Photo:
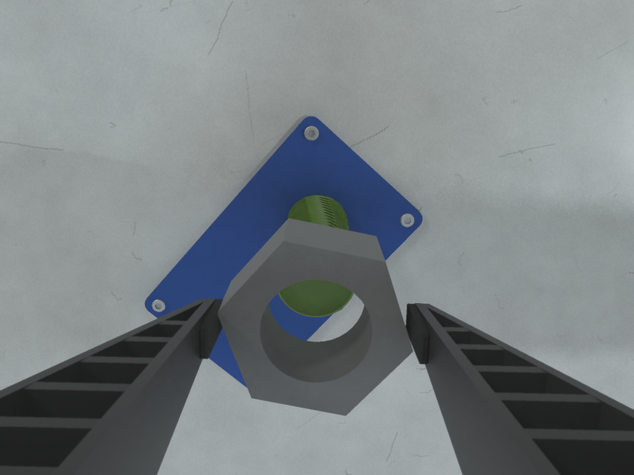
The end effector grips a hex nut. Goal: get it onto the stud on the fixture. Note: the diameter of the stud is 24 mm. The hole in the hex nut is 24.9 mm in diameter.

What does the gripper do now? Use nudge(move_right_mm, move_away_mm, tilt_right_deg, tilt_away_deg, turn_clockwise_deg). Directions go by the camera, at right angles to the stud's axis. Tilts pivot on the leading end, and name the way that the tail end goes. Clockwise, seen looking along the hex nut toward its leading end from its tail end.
nudge(-0.3, 0.0, 0, 0, 0)
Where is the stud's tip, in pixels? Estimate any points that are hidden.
(315, 280)
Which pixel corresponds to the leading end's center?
(316, 297)
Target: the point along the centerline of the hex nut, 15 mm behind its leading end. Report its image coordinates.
(316, 322)
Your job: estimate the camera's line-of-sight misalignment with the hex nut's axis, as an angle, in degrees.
22°
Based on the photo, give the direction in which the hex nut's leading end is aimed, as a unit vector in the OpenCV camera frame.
[0.00, -0.27, 0.96]
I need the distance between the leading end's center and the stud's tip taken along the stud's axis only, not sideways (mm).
13 mm
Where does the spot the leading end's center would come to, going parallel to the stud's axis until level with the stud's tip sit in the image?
(317, 280)
